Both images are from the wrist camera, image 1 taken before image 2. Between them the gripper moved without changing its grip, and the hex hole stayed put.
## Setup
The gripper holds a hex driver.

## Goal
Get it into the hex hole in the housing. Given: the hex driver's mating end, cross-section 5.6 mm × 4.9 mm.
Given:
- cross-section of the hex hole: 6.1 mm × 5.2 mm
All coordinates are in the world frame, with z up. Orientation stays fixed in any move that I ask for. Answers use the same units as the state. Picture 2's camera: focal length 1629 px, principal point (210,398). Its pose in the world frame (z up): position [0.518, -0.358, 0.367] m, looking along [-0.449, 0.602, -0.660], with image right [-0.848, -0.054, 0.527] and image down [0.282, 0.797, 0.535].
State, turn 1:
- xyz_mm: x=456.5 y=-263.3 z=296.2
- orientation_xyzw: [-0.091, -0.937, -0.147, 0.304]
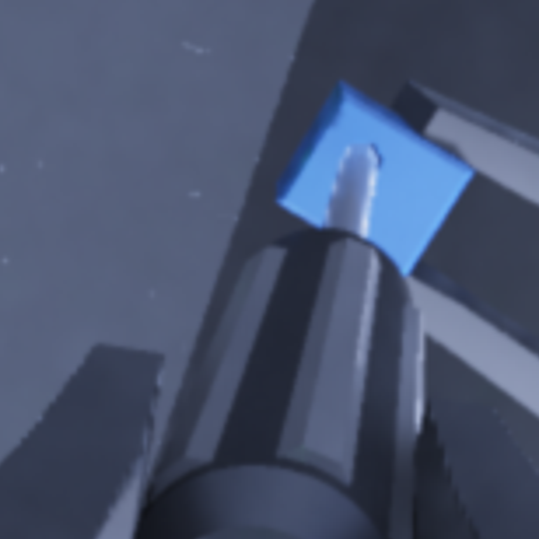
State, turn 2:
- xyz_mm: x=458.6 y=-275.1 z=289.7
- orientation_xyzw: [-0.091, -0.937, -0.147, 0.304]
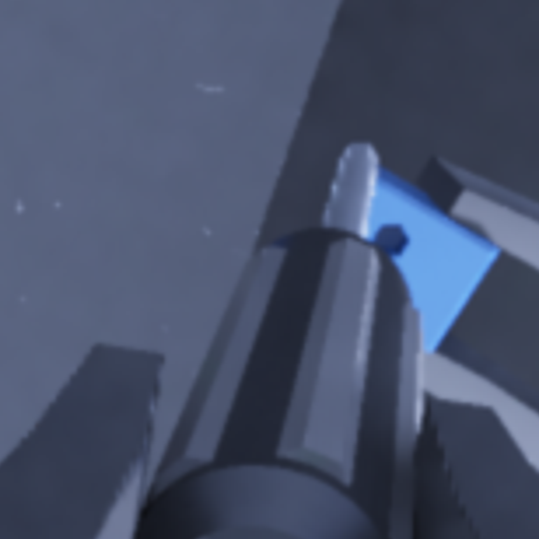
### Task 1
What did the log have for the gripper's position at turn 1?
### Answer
x=456.5 y=-263.3 z=296.2
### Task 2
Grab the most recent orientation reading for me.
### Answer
[-0.091, -0.937, -0.147, 0.304]
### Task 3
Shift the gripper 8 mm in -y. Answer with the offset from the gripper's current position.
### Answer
x=0.0 y=-8.0 z=0.0
